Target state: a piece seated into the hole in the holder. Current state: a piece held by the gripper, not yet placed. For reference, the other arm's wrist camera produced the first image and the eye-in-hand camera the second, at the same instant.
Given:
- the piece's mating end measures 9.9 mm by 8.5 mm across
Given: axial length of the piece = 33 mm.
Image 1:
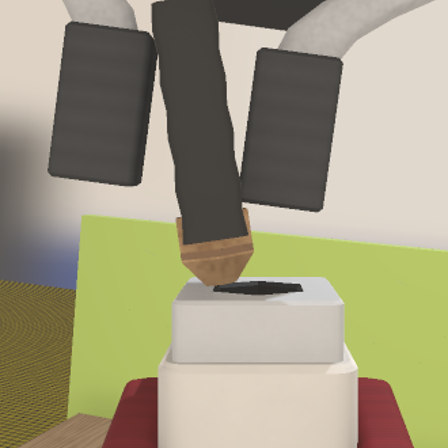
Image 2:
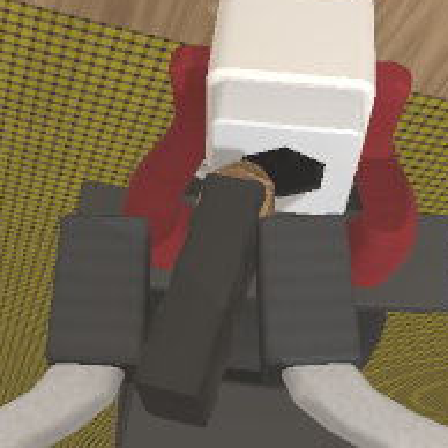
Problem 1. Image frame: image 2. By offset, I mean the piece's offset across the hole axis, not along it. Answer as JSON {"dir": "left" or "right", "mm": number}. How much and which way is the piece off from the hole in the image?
{"dir": "left", "mm": 4.4}

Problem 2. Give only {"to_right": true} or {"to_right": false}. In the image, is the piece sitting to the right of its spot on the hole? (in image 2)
{"to_right": false}

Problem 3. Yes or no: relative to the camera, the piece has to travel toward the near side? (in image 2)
No

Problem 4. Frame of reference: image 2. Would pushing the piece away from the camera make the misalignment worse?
No

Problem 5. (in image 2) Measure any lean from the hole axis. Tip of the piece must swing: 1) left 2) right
1

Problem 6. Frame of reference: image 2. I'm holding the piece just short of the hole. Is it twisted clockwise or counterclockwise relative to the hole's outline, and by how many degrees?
Counterclockwise, 5 degrees.
